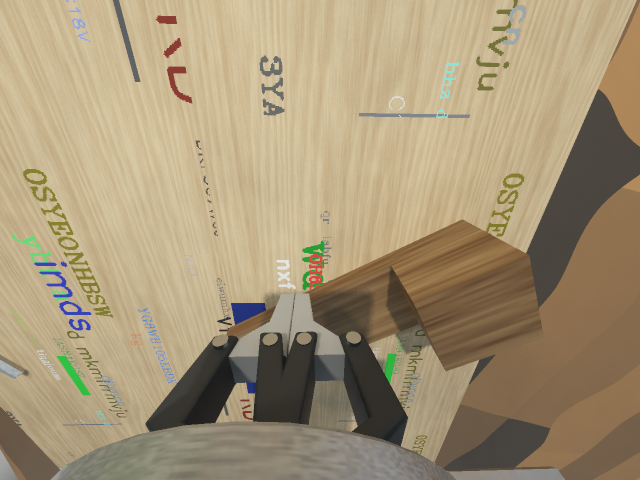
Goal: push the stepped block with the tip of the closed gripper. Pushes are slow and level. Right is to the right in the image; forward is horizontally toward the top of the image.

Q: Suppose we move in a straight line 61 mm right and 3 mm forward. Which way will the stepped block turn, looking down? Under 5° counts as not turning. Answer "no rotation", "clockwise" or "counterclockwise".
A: clockwise

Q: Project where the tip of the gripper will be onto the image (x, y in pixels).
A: (439, 297)

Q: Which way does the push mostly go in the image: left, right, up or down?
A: right

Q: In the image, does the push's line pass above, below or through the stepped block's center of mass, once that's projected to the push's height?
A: Above it

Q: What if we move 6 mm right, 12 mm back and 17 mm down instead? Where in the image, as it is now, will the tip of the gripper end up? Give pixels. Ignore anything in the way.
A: (311, 301)

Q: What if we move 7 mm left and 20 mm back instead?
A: (283, 339)
